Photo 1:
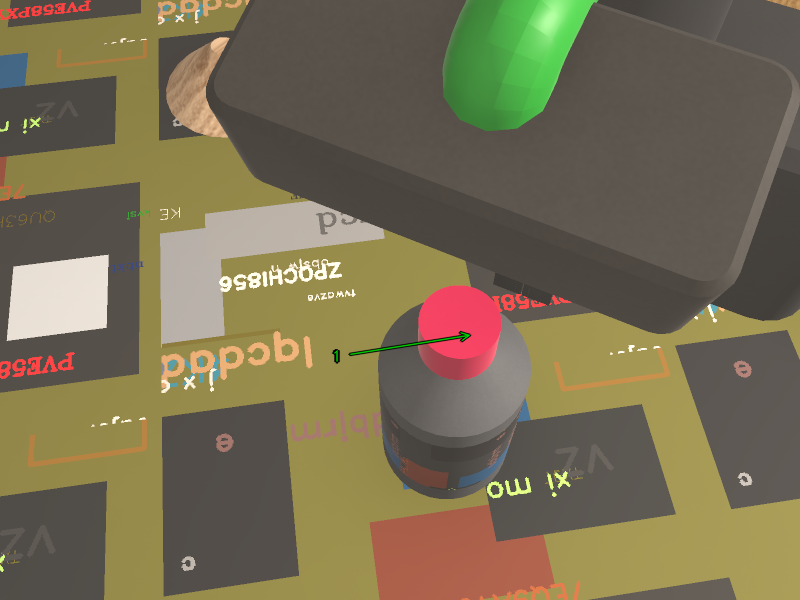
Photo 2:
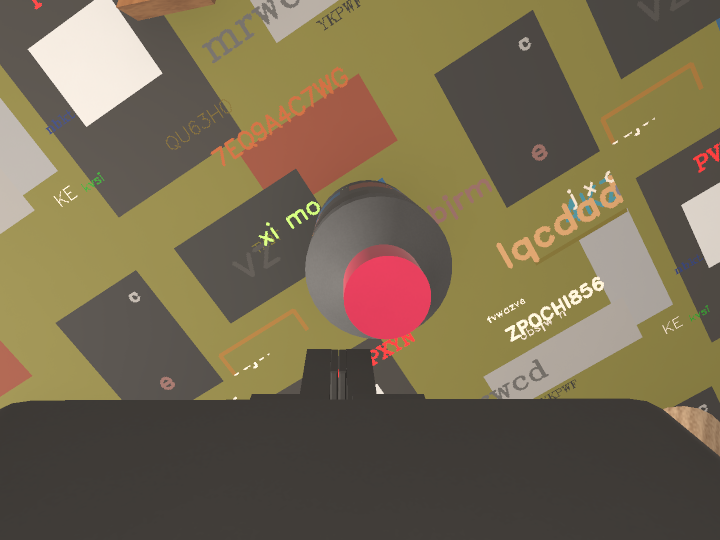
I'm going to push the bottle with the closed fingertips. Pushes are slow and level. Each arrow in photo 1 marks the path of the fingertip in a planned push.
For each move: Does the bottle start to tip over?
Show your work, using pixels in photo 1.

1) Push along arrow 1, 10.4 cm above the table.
Center of mass: [450, 397]
Path: [350, 354] to [469, 335]
The push is 10.4 cm up, and the edge of the base is 2.9 cm past the center of mass.
Tipping takes table friction over about 0.3, and most tables have more.
Answer: Yes.
